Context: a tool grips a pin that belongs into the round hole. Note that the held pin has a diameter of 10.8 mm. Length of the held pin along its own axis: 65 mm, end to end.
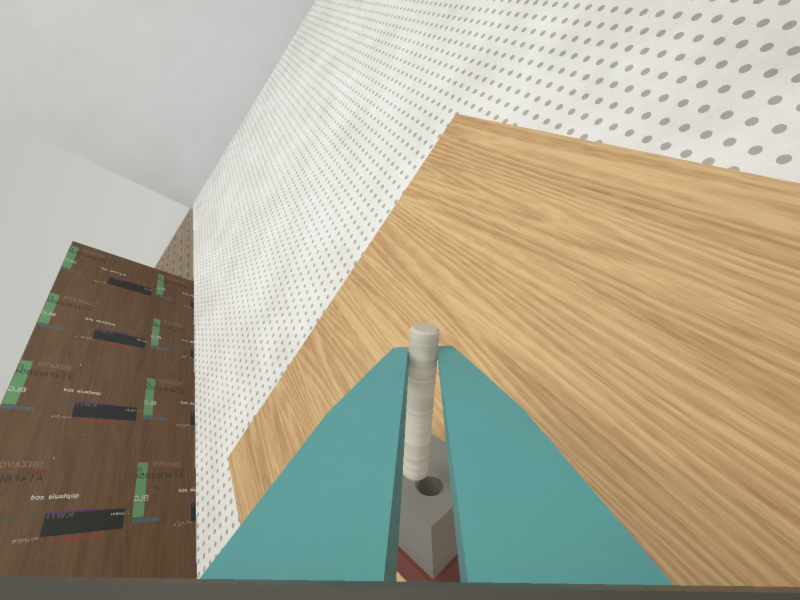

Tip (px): (414, 472)
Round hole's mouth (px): (430, 484)
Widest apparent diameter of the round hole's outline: 26 px
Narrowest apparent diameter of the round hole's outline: 20 px
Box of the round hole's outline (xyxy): [417, 474, 443, 494]
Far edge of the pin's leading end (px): (414, 464)
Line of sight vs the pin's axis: 47 deg
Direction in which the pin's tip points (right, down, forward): [-0.05, 0.96, 0.29]
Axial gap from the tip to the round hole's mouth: 8 mm
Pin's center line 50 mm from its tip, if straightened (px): (408, 363)
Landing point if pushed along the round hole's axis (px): (415, 488)

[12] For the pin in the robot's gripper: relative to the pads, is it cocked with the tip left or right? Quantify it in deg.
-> Left, 6 deg

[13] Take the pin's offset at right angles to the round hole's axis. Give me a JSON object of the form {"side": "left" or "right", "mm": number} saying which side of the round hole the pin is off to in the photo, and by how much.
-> {"side": "left", "mm": 6}

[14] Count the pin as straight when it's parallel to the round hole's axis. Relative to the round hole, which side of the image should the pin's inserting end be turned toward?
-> Right

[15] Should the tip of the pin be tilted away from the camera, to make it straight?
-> No

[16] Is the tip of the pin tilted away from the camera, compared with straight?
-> Yes
